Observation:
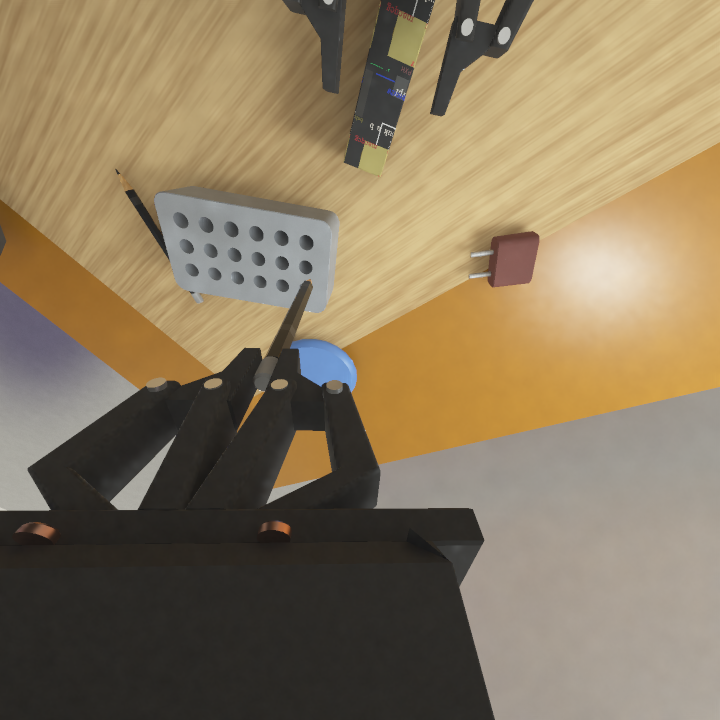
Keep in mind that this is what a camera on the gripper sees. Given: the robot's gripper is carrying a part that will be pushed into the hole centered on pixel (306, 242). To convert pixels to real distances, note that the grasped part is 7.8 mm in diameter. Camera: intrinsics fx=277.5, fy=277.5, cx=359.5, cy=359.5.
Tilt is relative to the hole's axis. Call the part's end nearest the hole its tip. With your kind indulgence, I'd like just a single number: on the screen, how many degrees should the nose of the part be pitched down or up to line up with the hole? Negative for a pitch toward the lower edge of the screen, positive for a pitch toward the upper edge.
+5°
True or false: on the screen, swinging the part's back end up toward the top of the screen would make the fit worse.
True
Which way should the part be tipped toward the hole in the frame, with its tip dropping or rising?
rising
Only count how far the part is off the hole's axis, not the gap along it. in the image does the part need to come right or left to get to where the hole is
left
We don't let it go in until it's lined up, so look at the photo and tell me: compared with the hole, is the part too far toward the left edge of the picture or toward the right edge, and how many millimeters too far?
Toward the right edge, 10.0 mm
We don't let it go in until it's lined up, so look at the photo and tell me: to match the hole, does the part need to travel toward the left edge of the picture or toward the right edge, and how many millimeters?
Toward the left edge, 10.0 mm
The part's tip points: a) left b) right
a
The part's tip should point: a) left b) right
b
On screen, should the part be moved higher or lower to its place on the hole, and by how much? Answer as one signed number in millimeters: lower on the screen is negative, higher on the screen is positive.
+14.7 mm
